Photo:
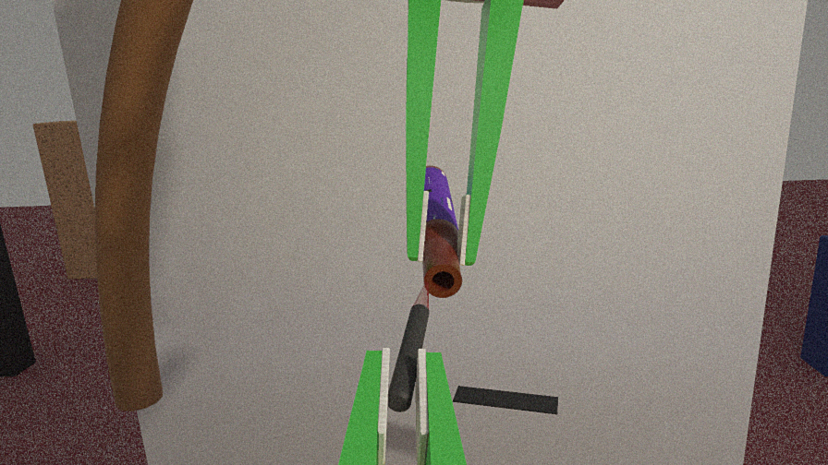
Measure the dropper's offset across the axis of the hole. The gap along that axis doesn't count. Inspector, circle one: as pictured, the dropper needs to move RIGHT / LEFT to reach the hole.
Right
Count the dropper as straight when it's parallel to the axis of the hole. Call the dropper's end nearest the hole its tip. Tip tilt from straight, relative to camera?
5.9° away from the camera.
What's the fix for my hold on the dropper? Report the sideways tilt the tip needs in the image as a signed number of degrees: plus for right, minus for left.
-7.1°
